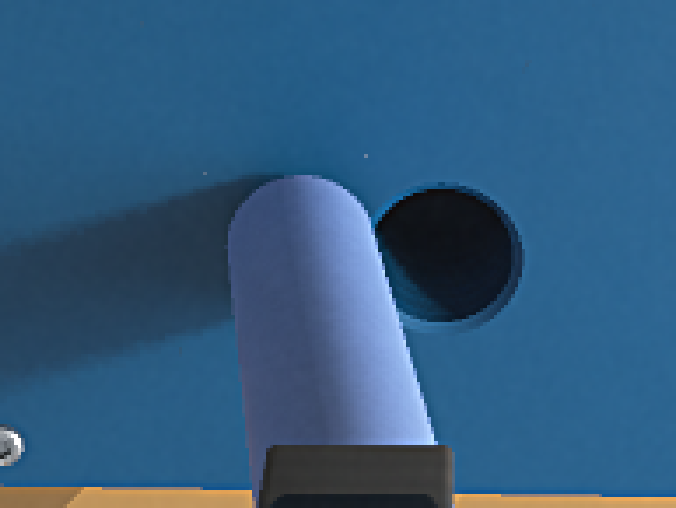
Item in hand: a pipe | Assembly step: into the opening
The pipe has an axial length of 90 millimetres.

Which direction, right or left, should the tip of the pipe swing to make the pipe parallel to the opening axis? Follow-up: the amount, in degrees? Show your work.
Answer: Tip at (300, 245)
30 mm back along its center line: (325, 368)
If it were straight, that would be at (276, 379)
The difference has a component of 47.3 px right
At about 11.44 px/mm, that's 47.3 / 11.44 = 4.1 mm
Its rear end leans asin(4.1 / 30) = 8° that way, so its tip points left
Final answer: right, 8°
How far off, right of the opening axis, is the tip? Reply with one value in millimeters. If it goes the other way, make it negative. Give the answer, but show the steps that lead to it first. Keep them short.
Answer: Tip at (300, 245), opening at (440, 260)
Gap along the axis ≈ 3.4 mm
Pushed straight in, it lands at (303, 232)
Its miss has a component of 139.9 px left
Scale that way ≈ 9.69 px/mm
Offset = 139.9 / 9.69 = 14.4 mm
Final answer: -14.4
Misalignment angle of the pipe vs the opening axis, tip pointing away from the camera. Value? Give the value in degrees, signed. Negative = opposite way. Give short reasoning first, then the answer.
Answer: If it were straight, the pipe would be seen about 23° from end-on
It's seen about 21° from end-on
Its rear end leans 23 - 21 = 2° closer to the camera, so its tip points farther from the camera
Final answer: +2
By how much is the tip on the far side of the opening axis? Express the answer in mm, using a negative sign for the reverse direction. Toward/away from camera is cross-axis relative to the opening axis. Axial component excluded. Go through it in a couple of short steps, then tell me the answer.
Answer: Tip at (300, 245), opening at (440, 260)
Gap along the axis ≈ 3.4 mm
Pushed straight in, it lands at (303, 232)
Its miss has a component of 14.1 px closer to the camera
Scale that way ≈ 8.94 px/mm
Offset = 14.1 / 8.94 = 1.6 mm
Final answer: -1.6
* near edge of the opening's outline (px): (448, 192)
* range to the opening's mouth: 20.1 cm
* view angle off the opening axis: 23°
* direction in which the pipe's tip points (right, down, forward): [-0.14, -0.44, 0.89]
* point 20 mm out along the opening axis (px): (439, 345)
